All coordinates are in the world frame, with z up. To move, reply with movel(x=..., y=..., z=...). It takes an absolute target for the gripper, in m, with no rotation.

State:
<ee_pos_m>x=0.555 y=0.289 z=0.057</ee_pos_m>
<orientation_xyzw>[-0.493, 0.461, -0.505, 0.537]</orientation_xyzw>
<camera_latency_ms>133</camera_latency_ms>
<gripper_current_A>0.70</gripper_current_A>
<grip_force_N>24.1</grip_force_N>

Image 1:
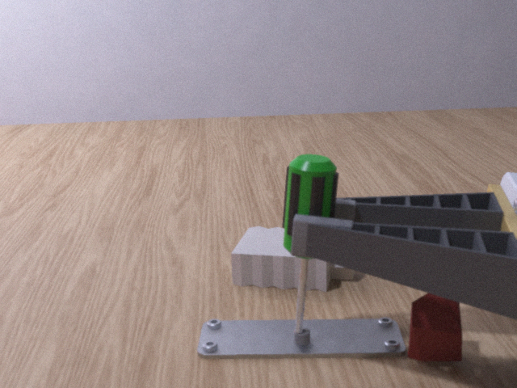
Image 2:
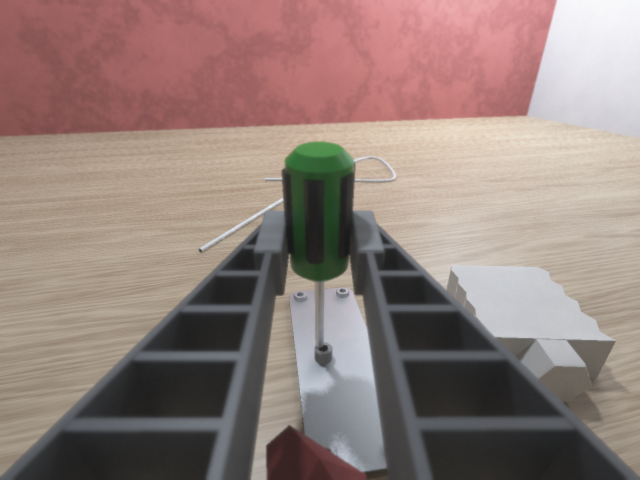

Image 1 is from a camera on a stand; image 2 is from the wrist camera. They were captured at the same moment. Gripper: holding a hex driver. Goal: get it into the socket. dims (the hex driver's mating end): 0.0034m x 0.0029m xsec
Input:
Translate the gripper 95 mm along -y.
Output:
movel(x=0.555, y=0.194, z=0.057)
